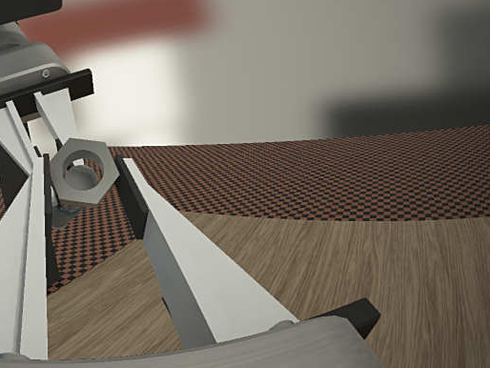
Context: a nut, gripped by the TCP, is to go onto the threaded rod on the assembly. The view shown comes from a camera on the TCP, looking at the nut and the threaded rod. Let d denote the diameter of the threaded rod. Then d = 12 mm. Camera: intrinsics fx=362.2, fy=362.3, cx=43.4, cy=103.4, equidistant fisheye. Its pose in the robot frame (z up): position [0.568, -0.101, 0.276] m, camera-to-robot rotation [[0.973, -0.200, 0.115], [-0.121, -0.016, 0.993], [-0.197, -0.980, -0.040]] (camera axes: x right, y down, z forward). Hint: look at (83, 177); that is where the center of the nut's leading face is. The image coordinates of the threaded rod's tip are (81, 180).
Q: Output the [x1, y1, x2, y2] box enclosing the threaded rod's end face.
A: [64, 164, 97, 197]
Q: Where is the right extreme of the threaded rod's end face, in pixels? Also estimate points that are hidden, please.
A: (97, 180)
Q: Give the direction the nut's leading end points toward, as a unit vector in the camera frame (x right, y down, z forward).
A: [0.13, 0.41, 0.90]
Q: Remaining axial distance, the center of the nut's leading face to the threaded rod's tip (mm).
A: Unclear when looking along the axis: about 1 to 15 mm. A look from the side would help.
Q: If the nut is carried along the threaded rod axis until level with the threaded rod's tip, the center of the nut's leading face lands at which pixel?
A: (81, 180)
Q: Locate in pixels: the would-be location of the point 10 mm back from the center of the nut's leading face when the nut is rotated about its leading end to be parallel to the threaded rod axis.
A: (87, 170)
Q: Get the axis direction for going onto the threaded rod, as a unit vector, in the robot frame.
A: [0.00, 0.90, -0.43]
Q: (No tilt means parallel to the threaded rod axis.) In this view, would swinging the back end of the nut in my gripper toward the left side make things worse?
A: Yes
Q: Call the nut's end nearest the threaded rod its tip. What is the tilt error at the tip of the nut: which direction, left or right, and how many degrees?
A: Right, 9°
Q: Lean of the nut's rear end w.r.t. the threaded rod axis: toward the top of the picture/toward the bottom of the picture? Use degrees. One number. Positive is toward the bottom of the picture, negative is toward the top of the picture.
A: -1
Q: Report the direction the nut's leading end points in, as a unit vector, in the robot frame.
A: [0.14, 0.88, -0.46]
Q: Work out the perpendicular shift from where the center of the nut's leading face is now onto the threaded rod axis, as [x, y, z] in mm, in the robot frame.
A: [0.0, 0.0, 0.0]
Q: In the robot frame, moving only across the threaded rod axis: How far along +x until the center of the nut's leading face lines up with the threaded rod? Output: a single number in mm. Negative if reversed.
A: 0.0
